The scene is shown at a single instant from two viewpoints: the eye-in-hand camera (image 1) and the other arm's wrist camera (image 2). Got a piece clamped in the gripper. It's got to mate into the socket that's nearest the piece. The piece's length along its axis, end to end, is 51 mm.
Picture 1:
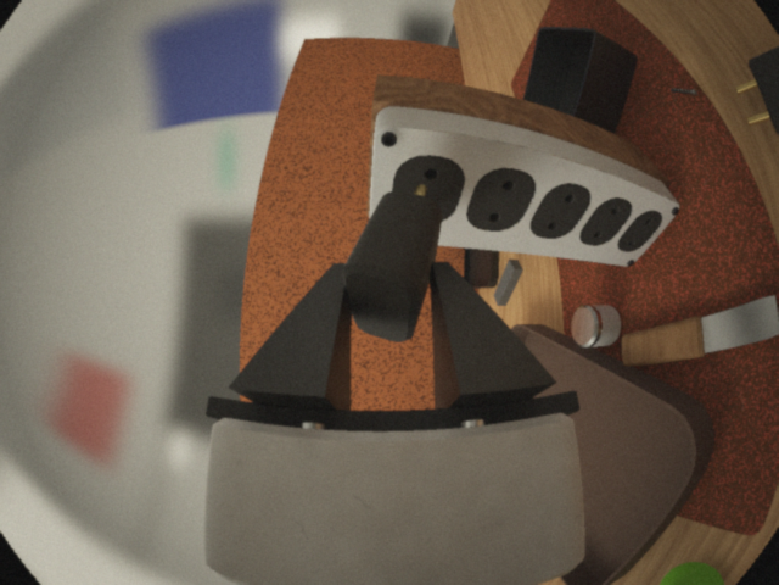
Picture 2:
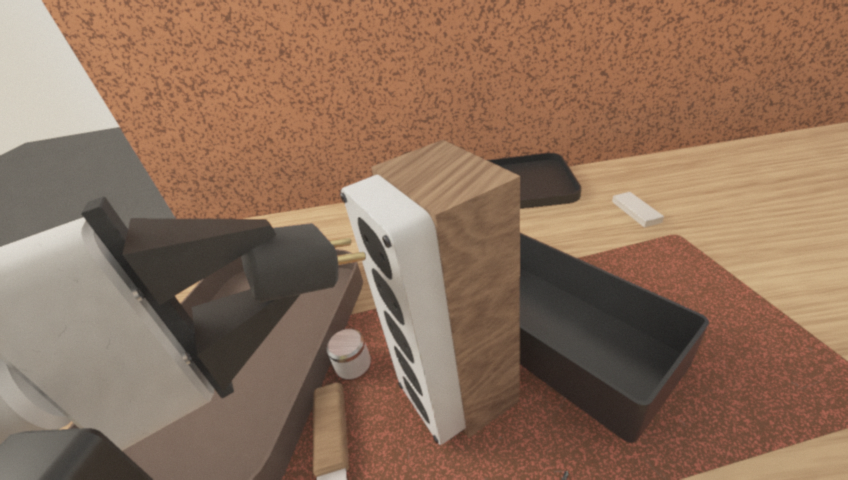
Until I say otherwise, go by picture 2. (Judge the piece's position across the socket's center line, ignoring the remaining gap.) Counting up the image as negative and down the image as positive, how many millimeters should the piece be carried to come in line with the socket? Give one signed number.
+3.5 mm
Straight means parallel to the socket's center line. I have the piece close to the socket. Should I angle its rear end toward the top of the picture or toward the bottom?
Bottom
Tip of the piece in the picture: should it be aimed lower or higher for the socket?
higher
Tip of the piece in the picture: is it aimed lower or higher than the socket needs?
lower
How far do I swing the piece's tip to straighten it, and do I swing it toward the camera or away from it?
10°, toward the camera
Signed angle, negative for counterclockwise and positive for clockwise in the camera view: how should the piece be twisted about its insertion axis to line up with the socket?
6°
